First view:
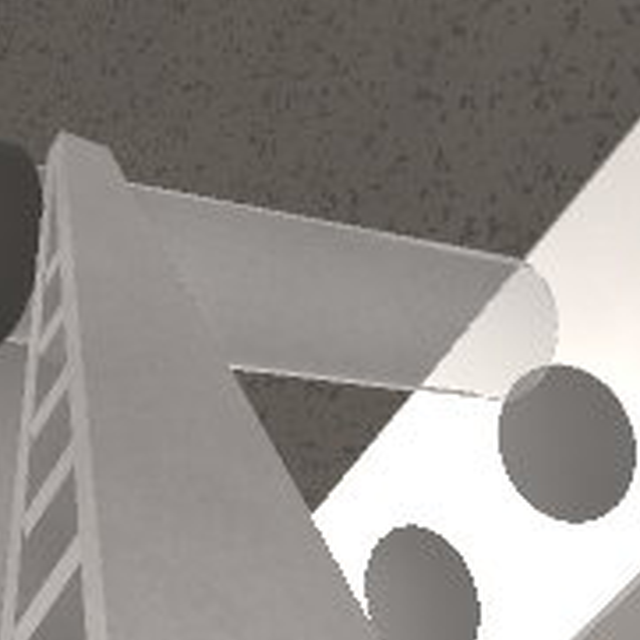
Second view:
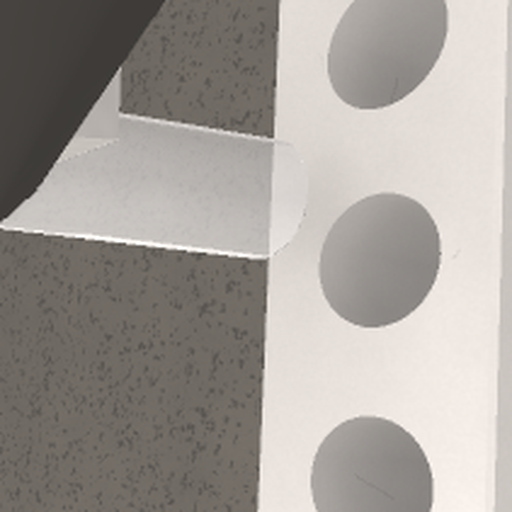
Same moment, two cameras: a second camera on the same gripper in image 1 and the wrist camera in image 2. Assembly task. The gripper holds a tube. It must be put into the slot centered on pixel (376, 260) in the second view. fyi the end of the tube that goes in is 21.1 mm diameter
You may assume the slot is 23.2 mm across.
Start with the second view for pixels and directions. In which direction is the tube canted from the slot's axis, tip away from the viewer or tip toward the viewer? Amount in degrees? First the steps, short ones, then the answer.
If it were straight, the tube would be seen about 43° from end-on
It's seen about 53° from end-on
Its back end leans 53 - 43 = 10° away from the viewer, so its tip points toward the viewer
Answer: 10° toward
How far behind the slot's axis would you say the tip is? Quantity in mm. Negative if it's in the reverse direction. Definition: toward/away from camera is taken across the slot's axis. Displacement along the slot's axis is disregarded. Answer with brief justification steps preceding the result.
The second view: tip at x=271, y=200, slot at x=376, y=260
The first view: tip at x=504, y=328, slot at x=563, y=443
Let g be the gap along the axis, d the offset away from the second view's camera, and s the offset downward in the second view
s ≈ -6.2 mm
In the second view it looks 19.2 mm out along the axis: 0.6 g + 0.8 d + 0.02 s = 19.2
In the first view it looks -17.0 mm across the axis (down is positive): -0.96 d + 0.3 s = -17.0
Solving: g = 11.2 mm, d = 15.8 mm
Answer: 15.8
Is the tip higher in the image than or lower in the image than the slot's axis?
Higher
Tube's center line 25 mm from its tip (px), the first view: x=376, y=308
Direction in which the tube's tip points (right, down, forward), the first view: [0.85, 0.19, 0.49]
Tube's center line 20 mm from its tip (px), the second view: x=174, y=186
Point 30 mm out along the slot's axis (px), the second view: x=253, y=235
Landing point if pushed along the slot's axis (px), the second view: x=313, y=210
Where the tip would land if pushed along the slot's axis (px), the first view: x=548, y=327
